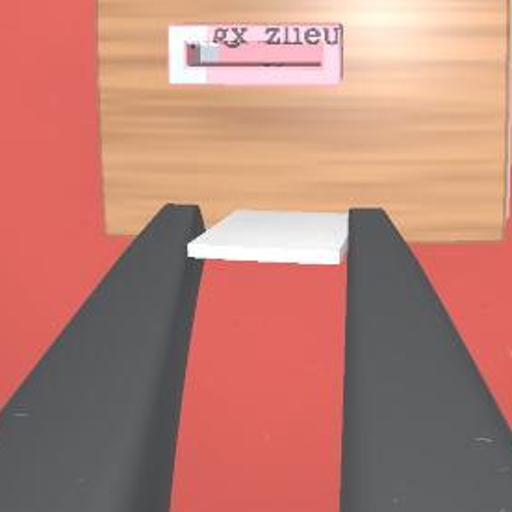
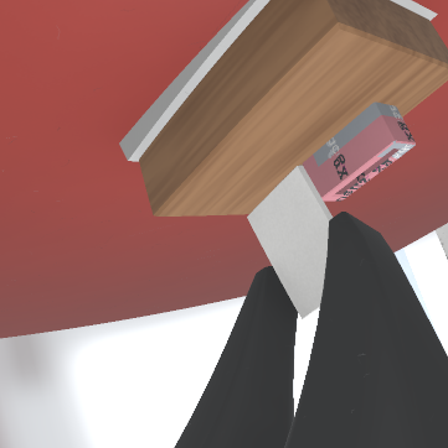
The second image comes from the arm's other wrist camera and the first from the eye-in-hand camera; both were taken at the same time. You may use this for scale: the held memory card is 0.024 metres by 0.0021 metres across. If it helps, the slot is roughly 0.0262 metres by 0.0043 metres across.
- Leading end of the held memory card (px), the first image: (297, 217)
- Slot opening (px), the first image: (252, 55)
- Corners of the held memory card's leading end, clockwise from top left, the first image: (237, 209), (359, 213), (359, 223), (237, 219)
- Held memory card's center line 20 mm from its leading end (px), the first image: (277, 238)
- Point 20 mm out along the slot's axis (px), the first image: (233, 63)
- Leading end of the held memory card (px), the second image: (273, 191)
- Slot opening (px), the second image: (366, 174)
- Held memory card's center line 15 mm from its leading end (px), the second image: (299, 240)
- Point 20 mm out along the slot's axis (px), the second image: (394, 232)
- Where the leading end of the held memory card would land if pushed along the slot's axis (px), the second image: (271, 188)
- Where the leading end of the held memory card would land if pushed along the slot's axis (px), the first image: (298, 215)
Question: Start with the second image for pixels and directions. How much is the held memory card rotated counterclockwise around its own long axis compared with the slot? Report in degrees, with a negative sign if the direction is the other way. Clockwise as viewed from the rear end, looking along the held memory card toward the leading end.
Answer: 0
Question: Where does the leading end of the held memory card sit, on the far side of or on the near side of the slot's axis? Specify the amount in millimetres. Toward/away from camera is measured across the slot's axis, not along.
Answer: 19.6 mm to the near side
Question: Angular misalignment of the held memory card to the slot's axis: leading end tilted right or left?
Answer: Left
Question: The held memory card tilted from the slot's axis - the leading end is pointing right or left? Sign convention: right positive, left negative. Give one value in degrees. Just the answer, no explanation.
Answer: -6
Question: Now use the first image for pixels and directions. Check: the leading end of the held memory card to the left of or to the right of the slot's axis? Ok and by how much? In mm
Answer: 8.4 mm right
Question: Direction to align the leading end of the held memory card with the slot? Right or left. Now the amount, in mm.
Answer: 8.4 mm left
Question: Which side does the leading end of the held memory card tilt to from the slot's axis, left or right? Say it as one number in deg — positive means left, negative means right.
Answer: -4
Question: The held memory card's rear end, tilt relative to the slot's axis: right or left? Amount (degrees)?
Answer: 4° left
